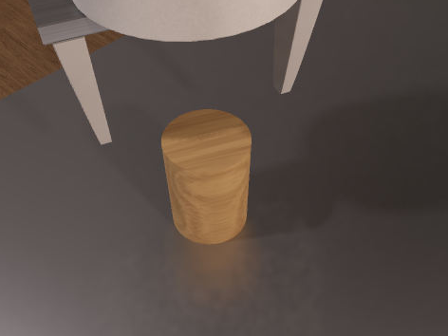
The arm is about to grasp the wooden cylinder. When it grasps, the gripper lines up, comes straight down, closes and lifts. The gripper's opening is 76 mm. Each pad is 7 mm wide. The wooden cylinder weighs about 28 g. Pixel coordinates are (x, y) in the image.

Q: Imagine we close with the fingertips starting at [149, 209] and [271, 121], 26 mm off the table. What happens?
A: It's held firmly, and lifts cleanly.
